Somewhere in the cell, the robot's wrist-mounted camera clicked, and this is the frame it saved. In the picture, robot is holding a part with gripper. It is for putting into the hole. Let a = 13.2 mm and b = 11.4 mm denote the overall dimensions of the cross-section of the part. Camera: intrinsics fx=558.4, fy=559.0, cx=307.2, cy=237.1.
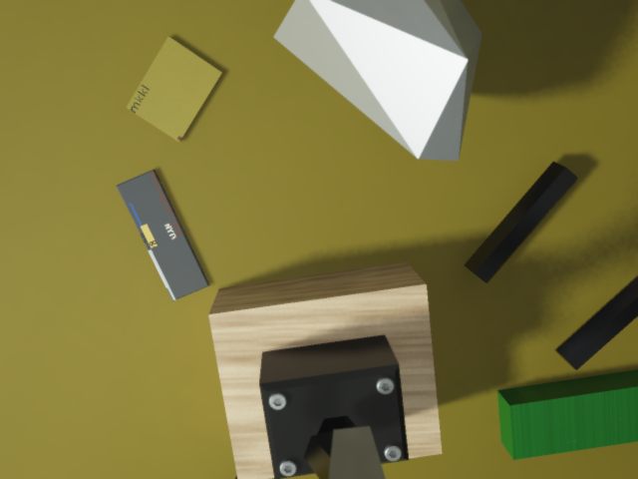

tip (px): [324, 452]
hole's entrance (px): [338, 435]
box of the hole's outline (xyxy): [316, 415, 359, 454]
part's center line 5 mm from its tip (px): [327, 456]
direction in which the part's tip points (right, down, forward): [-0.19, 0.13, 0.97]
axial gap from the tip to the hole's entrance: 12 mm
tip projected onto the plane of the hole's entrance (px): [321, 431]
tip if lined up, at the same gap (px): [341, 456]
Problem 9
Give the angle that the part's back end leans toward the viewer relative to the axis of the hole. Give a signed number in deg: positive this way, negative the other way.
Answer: 17.3
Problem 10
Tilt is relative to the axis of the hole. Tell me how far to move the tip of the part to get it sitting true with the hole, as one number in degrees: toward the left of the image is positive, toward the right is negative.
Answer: -11.5°
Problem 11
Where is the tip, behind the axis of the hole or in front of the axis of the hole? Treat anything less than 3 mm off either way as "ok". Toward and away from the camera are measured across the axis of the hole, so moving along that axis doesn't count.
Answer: ok
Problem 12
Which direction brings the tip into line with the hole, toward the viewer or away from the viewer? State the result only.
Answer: away
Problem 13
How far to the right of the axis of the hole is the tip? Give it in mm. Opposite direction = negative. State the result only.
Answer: -5
